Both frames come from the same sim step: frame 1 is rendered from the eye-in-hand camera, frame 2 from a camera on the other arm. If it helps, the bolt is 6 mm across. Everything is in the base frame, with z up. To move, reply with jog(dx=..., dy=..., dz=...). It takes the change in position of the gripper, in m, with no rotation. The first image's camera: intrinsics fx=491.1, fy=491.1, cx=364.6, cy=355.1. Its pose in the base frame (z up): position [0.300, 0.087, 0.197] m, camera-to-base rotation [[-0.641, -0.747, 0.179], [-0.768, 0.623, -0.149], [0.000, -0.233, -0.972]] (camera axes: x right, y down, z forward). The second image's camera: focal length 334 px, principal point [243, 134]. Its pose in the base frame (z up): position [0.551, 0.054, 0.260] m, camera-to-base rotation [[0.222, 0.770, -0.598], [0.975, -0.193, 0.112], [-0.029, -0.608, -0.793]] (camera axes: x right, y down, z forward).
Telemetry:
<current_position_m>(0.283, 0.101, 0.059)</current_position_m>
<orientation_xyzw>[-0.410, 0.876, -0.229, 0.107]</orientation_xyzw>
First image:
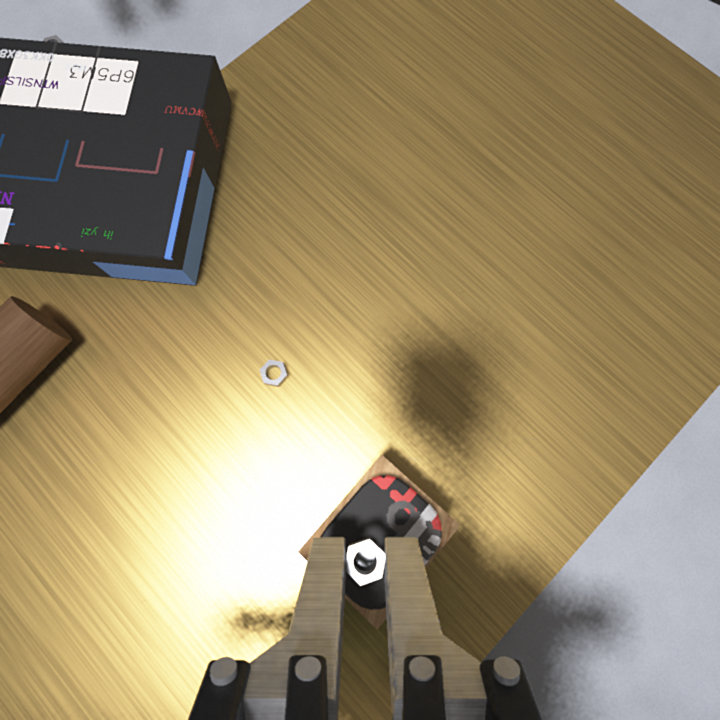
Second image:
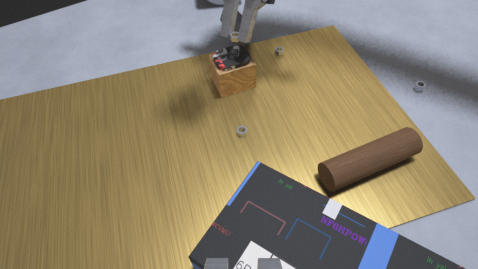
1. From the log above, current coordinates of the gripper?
(0.283, 0.101, 0.059)
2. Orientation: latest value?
[-0.410, 0.876, -0.229, 0.107]
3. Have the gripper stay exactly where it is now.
jog(dx=0.000, dy=0.000, dz=0.000)
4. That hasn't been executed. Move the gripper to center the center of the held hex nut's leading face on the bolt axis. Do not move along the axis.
jog(dx=-0.001, dy=0.001, dz=0.000)
